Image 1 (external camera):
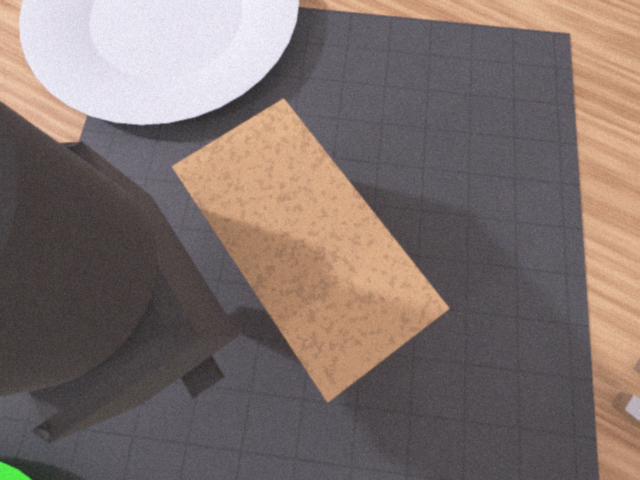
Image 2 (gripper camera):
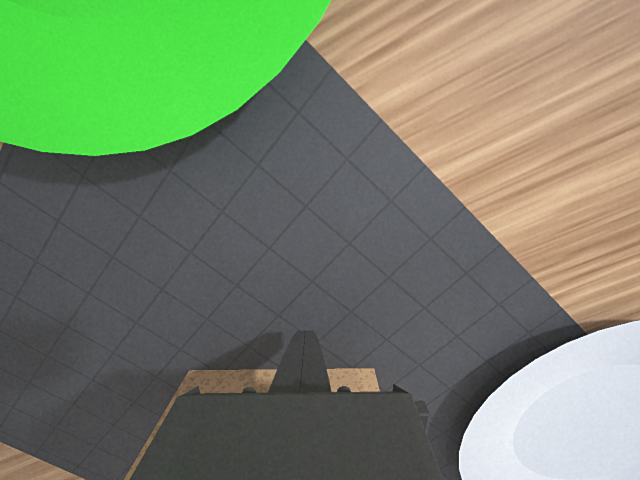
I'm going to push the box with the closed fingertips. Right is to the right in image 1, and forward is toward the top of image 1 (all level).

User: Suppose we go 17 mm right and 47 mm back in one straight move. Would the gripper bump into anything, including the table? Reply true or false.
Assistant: false
